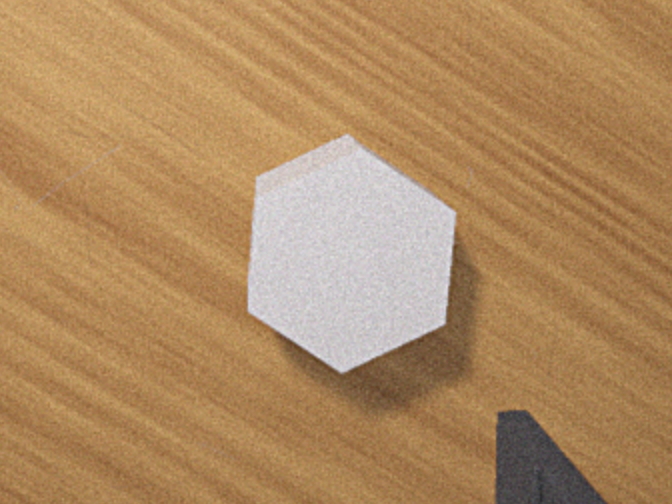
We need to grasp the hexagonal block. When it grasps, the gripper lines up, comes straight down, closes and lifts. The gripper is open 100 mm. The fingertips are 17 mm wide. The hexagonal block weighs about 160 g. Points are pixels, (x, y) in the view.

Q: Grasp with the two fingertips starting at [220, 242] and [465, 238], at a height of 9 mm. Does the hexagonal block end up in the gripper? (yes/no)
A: yes
